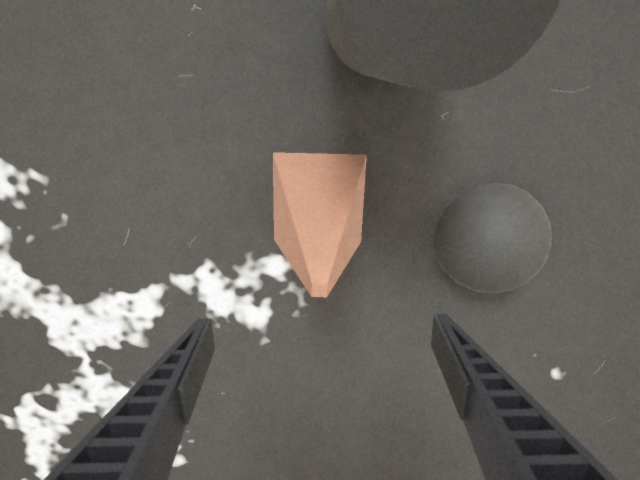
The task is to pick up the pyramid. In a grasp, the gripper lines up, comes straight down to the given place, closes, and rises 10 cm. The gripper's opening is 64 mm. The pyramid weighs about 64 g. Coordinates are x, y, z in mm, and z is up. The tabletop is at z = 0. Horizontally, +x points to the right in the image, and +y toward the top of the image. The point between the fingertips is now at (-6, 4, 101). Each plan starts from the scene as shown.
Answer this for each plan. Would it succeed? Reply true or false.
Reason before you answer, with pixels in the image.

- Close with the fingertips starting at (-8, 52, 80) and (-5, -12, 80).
Open fingertips: (314, 152) and (325, 335)
Their height above the table: 80 mm
Way in: clear.
The fingers overlap it by 15 mm from their tips.
Width at the pads: 12 mm
Once gripped, the pads press on it about 10° from head-on.
Weight: about 64 g
Center of mass: (318, 215), 0 mm horizontally from the middle of where it's gripped
The pads can hold that.
Answer: true

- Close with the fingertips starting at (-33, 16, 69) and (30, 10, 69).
Open fingertips: (244, 251) and (425, 264)
Their height above the table: 69 mm
Way in: clear.
The fingers overlap it by 26 mm from their tips.
Width at the pads: 16 mm
Once gripped, the pads press on it about 10° from head-on.
Weight: about 64 g
Center of mass: (318, 215), 1 mm horizontally from the middle of where it's gripped
The pads can hold that.
Answer: true

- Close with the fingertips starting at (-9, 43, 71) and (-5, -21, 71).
Open fingertips: (314, 174) and (324, 341)
Their height above the table: 71 mm
Way in: clear.
The fingers overlap it by 24 mm from their tips.
Width at the pads: 15 mm
Once gripped, the pads press on it about 10° from head-on.
Weight: about 64 g
Center of mass: (318, 215), 0 mm horizontally from the middle of where it's gripped
The pads can hold that.
Answer: true
